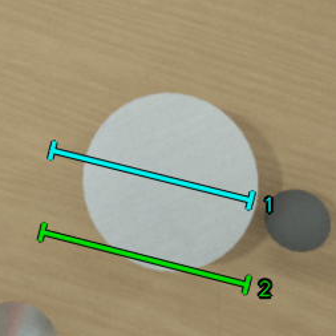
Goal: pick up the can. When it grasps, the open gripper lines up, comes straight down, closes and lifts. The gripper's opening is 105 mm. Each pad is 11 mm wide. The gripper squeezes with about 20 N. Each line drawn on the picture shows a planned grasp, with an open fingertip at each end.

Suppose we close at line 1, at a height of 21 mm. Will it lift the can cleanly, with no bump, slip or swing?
Yes.
